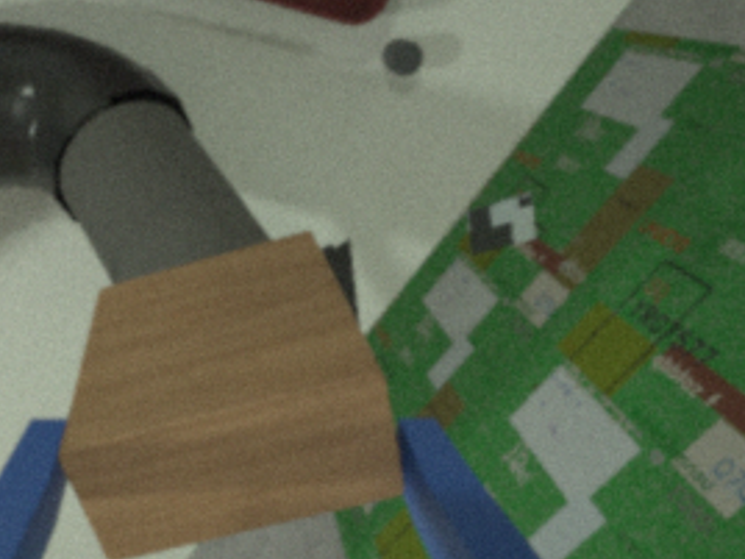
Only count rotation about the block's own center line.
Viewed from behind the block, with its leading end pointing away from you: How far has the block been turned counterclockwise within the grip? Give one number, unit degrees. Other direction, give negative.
15.9
